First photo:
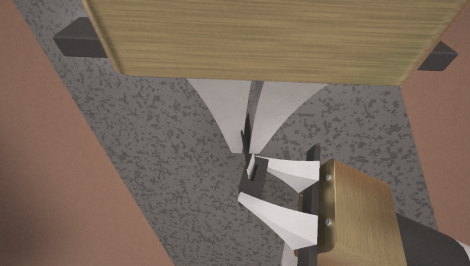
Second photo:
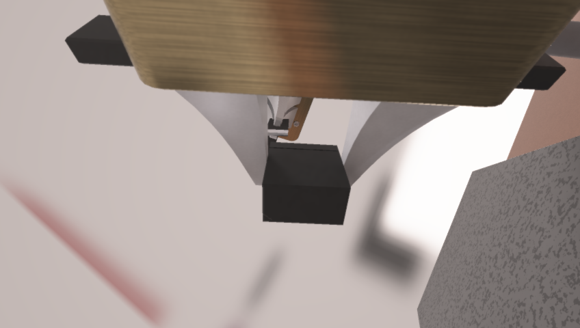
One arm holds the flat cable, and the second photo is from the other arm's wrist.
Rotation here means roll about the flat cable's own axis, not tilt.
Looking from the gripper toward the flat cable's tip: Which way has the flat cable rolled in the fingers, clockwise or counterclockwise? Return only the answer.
Clockwise
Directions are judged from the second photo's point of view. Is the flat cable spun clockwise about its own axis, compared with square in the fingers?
No
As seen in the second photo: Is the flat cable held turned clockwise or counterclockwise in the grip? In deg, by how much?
Counterclockwise, 16°
